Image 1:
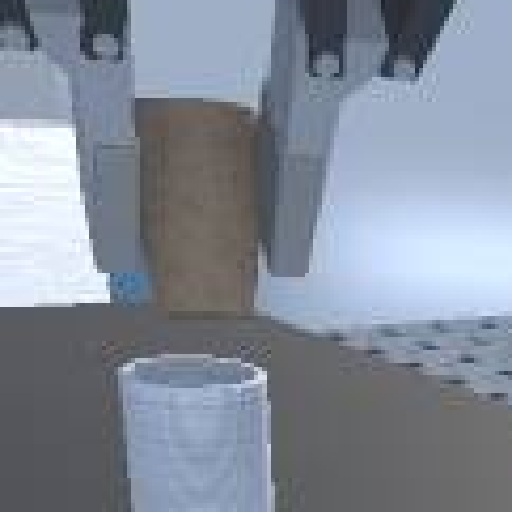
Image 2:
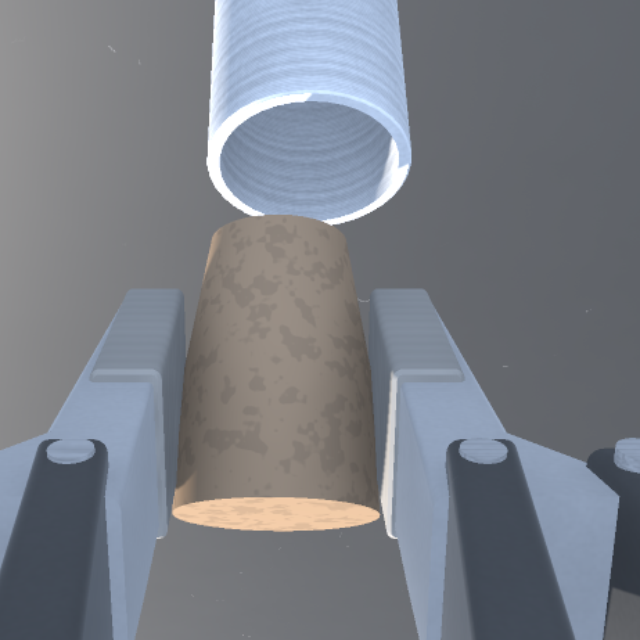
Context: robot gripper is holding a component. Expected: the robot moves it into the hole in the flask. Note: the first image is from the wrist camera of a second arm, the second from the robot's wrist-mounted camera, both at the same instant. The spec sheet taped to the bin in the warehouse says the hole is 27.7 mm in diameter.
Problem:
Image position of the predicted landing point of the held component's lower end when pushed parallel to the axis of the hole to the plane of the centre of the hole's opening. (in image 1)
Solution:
(210, 365)
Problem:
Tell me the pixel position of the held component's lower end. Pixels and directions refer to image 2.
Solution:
(279, 243)
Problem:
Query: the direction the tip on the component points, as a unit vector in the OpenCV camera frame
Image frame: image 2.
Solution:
[0.01, -0.94, 0.35]
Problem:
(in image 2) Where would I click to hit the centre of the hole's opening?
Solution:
(309, 165)
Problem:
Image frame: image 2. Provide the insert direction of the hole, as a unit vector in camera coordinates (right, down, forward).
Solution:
[0.00, -0.83, 0.56]
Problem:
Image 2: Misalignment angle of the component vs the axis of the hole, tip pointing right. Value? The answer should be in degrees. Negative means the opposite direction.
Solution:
0.9
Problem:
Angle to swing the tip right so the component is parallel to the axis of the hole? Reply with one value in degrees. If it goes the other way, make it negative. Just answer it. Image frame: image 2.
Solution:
-0.9
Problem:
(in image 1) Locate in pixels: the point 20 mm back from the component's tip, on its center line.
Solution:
(198, 219)
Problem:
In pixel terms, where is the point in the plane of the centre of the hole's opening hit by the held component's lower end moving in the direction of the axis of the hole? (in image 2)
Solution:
(279, 190)
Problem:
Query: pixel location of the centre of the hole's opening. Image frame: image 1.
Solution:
(193, 371)
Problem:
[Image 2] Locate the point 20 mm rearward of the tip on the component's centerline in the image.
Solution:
(277, 368)
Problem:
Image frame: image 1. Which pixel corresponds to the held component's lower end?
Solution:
(207, 316)
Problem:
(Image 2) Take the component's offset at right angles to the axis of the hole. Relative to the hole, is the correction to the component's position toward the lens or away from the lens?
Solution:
Toward the lens
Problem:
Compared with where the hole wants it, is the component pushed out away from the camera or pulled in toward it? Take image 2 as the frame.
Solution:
Pushed out
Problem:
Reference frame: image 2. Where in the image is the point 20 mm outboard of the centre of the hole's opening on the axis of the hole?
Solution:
(311, 271)
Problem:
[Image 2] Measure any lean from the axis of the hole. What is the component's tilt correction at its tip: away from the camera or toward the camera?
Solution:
The tip needs 13.3° away from the camera.
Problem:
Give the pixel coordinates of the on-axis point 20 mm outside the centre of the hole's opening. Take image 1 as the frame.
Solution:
(186, 276)
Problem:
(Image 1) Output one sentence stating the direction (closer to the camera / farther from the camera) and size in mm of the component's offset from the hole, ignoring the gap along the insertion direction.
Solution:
The component is 6 mm farther from the camera.
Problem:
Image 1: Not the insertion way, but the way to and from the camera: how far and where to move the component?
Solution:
6 mm closer to the camera
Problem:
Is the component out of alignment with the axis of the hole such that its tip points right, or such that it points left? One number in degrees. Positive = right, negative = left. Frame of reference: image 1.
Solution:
1.2
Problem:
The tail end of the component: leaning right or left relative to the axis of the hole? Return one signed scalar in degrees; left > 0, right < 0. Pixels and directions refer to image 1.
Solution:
1.2
